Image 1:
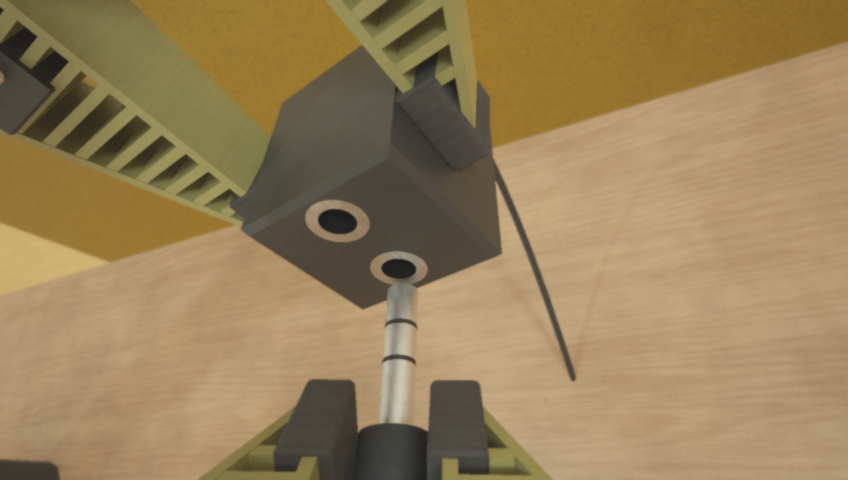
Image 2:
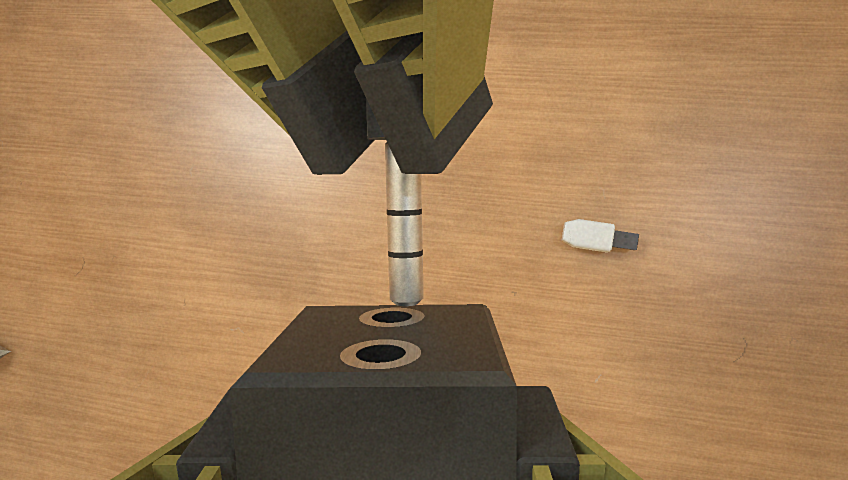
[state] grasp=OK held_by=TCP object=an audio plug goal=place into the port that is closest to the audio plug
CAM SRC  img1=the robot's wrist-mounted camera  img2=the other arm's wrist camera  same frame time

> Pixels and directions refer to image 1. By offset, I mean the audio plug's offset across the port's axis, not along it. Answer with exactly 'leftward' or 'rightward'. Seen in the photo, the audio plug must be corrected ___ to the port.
leftward
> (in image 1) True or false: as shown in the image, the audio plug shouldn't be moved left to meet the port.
False
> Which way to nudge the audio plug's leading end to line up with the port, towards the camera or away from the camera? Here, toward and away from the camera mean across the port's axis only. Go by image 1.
towards
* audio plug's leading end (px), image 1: [403, 288]
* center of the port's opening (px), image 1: [398, 268]
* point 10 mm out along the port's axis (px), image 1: [396, 311]
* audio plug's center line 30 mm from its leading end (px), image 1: [394, 435]
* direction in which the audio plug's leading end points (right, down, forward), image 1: [0.02, -0.77, 0.64]
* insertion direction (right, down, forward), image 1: [0.02, -0.77, 0.64]
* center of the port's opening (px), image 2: [391, 316]
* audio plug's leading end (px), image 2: [406, 303]
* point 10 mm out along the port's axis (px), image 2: [390, 261]
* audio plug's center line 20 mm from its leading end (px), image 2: [403, 194]
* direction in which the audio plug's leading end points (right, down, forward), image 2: [0.02, 0.99, 0.14]
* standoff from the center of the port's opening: 1.2 mm
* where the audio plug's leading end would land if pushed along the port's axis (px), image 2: [406, 309]
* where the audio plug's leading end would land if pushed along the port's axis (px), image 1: [403, 283]
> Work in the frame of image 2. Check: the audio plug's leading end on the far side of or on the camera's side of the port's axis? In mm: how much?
far side, 4.3 mm
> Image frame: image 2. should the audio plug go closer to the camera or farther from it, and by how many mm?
closer to the camera, 4.3 mm
